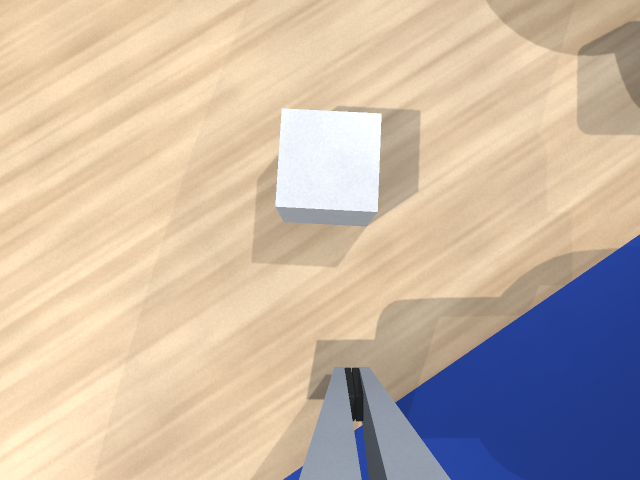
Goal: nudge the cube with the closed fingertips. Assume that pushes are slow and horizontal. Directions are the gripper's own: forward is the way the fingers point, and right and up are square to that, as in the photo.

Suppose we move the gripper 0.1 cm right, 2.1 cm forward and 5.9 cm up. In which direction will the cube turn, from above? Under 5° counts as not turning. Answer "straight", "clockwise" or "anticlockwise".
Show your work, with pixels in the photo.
The push goes from (351, 379) to (352, 192).
In the photo, it goes mostly up.
The center of mass is at (328, 172). Projected to the push's height, it's at (327, 180).
The push's line passes right of the center of mass.
Pushing up, right of the center of mass, turns it counterclockwise.
Answer: anticlockwise

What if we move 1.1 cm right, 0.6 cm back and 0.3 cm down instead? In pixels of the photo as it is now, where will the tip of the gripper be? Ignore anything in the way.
(386, 398)

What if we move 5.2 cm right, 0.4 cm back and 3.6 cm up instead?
(523, 276)
